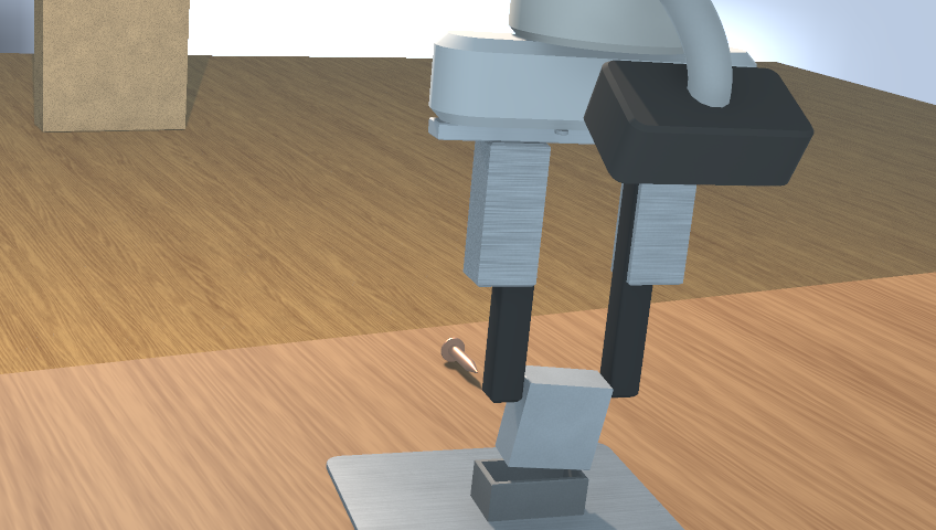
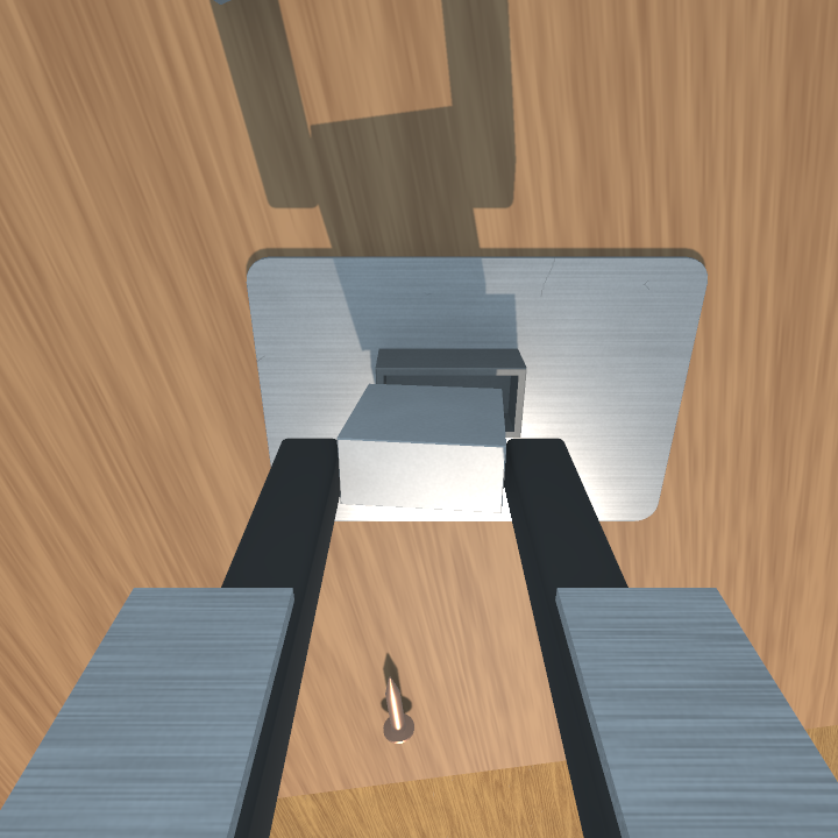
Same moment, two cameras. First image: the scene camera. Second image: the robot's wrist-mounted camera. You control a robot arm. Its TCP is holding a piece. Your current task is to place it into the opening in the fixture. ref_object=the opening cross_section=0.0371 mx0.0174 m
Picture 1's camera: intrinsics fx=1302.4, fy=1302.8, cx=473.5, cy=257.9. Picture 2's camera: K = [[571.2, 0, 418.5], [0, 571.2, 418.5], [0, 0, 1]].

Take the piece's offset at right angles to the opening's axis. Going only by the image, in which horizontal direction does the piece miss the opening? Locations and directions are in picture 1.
Rightward
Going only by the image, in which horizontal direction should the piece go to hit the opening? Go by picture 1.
Leftward
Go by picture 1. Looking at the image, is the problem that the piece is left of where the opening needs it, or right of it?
It's right of it.
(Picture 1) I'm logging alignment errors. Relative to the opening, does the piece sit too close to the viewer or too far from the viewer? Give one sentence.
It sits too far from the viewer.
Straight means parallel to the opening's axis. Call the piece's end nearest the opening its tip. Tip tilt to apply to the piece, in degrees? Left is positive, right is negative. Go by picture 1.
-7°
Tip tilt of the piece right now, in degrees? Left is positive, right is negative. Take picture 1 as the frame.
+7°
